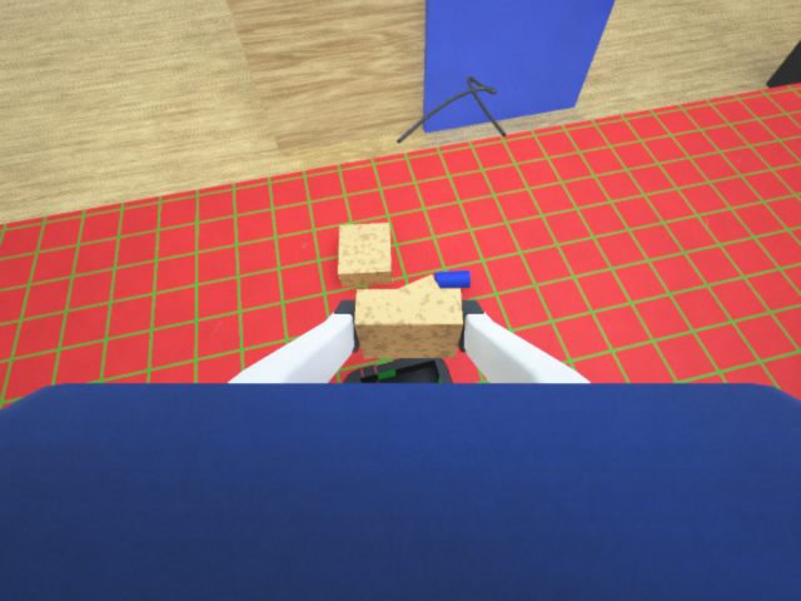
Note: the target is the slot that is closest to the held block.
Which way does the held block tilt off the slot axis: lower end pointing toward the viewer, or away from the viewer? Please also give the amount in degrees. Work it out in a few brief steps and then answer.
Lower end at [409, 342]
30 mm back along its center line: [408, 309]
If it were straight, that would be at [408, 309]
The difference has a component of 0.1 px toward the viewer
At about 2.43 px/mm, that's 0.1 / 2.43 = 0.0 mm
Its top leans asin(0.0 / 30) = 0° that way
Final answer: 0 degrees
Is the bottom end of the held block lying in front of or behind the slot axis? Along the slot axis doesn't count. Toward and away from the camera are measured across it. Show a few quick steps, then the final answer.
Lower end at [409, 342], slot at [401, 382]
Gap along the axis ≈ 36.6 mm
Pushed straight in, it lands at [410, 371]
Its miss has a component of 10.9 px away from the viewer
Scale that way ≈ 1.92 px/mm
Offset = 10.9 / 1.92 = 5.7 mm
Final answer: Behind
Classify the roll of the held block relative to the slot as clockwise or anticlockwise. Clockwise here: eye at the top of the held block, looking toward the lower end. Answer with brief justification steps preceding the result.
Across its lower end, its midline runs from [365, 342] to [453, 342]
Matched to the slot, that would run from [366, 352] to [451, 332]
So it's rolled about 14° clockwise
Final answer: Clockwise
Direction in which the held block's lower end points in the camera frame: [0.01, 0.48, 0.88]
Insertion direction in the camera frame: [0.01, 0.48, 0.88]
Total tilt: 0 degrees
